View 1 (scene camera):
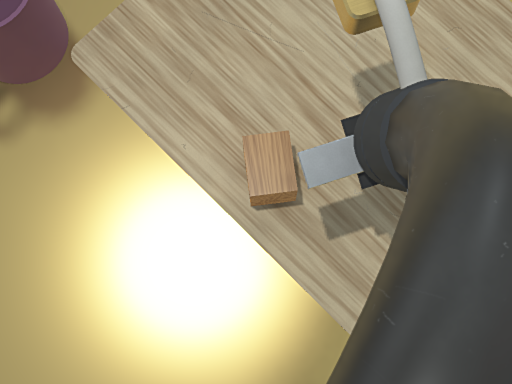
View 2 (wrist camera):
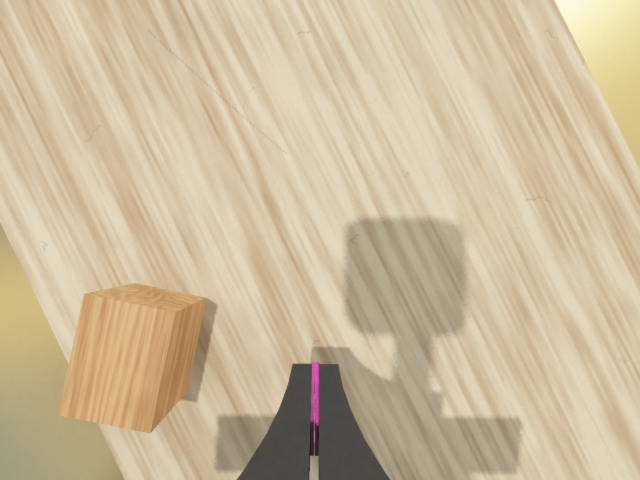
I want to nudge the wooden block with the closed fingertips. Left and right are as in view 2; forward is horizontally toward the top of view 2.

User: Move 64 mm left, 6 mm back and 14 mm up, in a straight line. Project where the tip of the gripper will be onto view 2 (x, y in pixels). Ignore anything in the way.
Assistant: [116, 410]

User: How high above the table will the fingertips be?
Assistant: 45 mm

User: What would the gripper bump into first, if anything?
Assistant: Nothing
